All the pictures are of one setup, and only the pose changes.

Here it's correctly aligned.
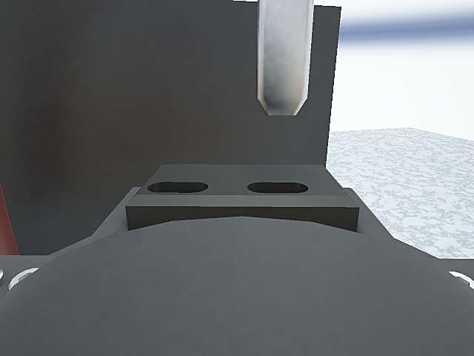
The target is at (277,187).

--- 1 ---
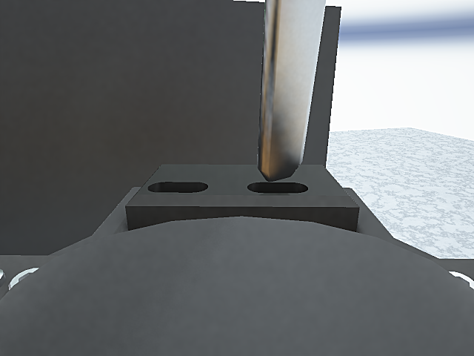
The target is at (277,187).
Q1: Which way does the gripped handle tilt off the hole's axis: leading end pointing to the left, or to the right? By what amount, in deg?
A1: Left, 2°

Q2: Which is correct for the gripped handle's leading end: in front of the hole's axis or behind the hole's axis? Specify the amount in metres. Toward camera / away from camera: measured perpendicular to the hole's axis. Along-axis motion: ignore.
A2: In front, 0.0018 m

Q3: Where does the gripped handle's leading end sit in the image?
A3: (278,176)

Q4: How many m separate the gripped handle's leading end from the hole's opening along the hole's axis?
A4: 0.0035 m

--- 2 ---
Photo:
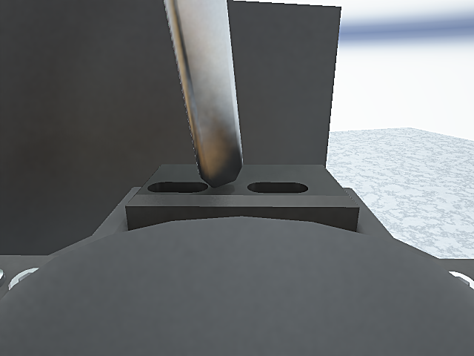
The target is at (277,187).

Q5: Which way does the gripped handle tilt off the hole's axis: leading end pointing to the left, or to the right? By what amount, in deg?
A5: Right, 5°

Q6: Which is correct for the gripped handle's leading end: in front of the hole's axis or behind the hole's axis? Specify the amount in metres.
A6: Behind, 0.0008 m

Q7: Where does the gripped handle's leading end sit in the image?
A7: (223,182)

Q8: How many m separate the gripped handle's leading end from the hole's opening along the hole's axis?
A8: 0.0010 m

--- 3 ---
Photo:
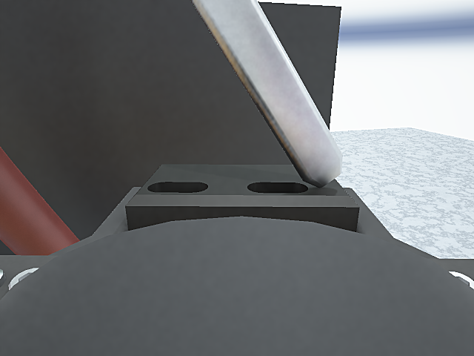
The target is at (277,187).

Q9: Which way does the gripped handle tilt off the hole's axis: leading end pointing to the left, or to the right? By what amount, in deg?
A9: Right, 32°

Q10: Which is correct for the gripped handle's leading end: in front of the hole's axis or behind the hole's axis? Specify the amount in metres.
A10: Behind, 0.0032 m

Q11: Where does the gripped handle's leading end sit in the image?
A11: (329,179)

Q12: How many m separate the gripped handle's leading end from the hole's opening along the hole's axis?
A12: 0.0021 m

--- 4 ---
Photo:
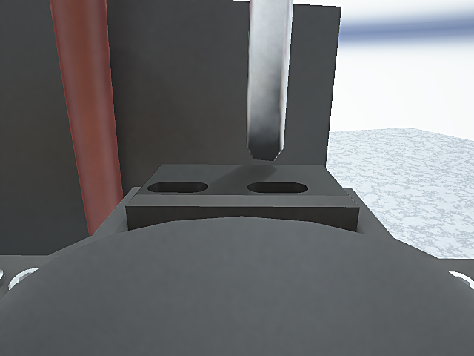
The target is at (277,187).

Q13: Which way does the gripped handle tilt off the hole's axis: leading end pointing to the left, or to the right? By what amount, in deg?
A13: Left, 1°

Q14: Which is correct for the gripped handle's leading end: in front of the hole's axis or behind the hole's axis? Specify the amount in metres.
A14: Behind, 0.0204 m

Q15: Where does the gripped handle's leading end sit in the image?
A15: (263,159)

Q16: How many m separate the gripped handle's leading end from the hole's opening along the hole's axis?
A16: 0.0019 m

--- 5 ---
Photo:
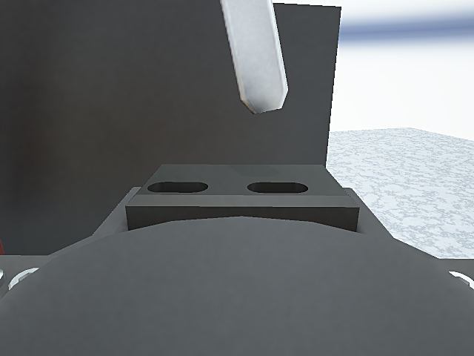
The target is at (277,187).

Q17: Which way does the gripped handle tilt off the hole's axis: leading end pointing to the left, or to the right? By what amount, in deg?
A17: Right, 13°

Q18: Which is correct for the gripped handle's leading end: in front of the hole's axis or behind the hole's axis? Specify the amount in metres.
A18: Behind, 0.0026 m

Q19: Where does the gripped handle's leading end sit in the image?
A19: (267,111)

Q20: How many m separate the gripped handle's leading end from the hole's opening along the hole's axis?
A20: 0.0192 m

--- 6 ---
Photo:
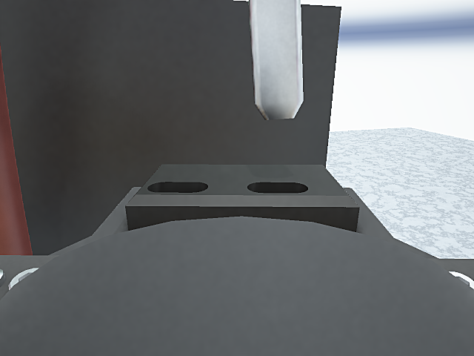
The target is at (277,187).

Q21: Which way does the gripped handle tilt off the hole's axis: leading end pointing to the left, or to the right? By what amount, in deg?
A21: Right, 5°

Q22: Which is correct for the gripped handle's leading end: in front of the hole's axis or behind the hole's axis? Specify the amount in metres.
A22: Behind, 0.0026 m

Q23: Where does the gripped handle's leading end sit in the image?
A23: (279,119)

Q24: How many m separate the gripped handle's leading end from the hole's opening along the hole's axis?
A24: 0.0173 m

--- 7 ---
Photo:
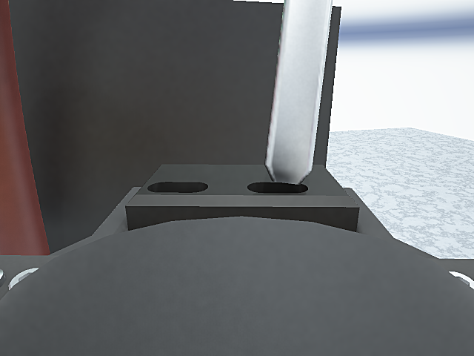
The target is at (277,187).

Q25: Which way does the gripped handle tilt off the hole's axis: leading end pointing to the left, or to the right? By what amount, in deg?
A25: Left, 4°

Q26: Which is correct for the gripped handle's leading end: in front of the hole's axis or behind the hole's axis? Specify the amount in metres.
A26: In front, 0.0009 m

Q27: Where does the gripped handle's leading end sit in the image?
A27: (286,182)

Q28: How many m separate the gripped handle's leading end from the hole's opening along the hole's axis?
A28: 0.0017 m
